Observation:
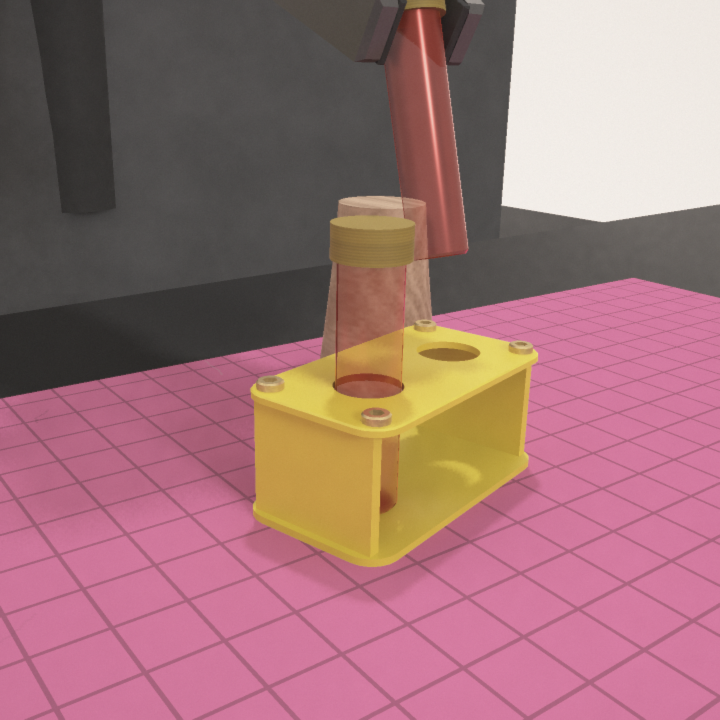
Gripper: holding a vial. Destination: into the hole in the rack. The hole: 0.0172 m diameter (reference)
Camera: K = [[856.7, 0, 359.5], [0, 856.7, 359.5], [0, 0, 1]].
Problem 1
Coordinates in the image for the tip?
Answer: (439, 256)
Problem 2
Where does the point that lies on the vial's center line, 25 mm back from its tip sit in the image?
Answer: (427, 162)
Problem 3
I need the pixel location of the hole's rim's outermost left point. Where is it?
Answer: (416, 349)
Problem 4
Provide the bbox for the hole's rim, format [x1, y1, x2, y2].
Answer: [416, 341, 480, 361]
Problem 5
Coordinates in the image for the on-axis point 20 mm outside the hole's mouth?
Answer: (452, 278)
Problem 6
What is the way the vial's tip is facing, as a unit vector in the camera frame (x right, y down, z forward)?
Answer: [0.14, 0.98, 0.13]
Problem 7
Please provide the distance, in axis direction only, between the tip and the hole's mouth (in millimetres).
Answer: 24.4
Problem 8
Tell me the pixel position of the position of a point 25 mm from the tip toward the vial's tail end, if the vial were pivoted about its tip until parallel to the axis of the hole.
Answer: (444, 161)
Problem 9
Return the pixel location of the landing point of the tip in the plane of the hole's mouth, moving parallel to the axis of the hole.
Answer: (434, 343)
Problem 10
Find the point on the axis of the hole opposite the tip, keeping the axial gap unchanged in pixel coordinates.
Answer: (453, 262)
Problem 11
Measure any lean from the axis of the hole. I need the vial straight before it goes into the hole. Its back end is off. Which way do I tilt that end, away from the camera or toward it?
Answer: Toward the camera.
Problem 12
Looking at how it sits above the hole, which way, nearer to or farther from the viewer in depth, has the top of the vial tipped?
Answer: Away from the viewer
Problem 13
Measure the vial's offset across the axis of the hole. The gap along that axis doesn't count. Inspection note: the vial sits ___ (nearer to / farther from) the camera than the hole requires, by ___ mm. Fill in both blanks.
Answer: Farther from, 6.0 mm
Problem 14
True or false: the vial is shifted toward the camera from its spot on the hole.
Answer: False
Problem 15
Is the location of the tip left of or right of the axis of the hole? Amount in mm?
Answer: 3.8 mm left
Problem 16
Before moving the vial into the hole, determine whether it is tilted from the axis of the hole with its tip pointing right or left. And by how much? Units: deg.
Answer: 10° right
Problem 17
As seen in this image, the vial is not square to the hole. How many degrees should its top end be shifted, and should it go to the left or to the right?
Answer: 10 degrees, to the right
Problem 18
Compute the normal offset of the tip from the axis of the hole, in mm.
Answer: 7.1
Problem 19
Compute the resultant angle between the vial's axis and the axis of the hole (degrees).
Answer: 14
